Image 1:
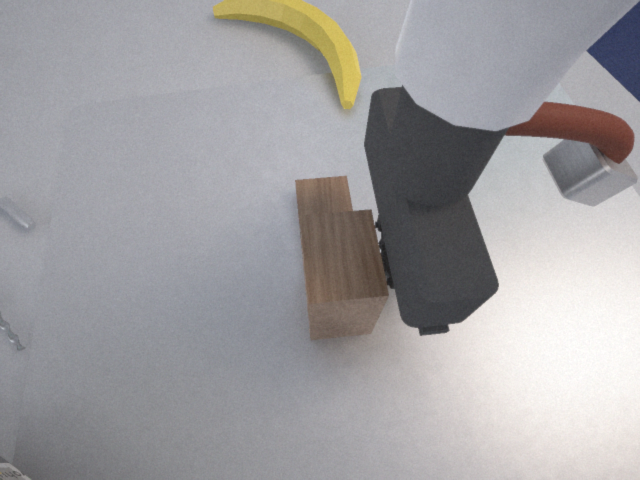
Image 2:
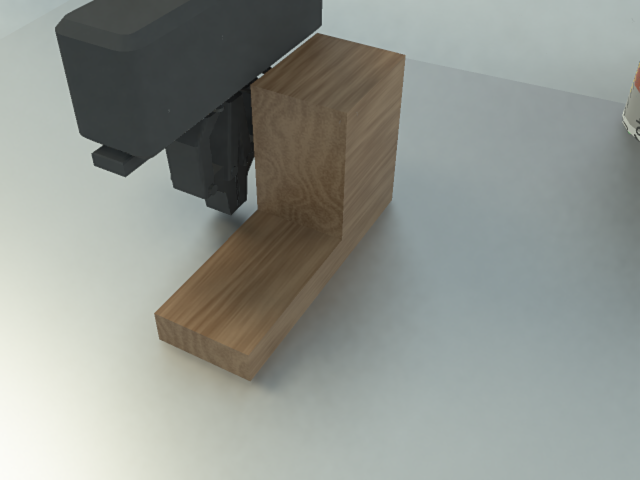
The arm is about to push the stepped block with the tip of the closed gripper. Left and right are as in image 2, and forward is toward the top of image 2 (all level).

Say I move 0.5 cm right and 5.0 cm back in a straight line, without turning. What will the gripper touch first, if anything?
The stepped block
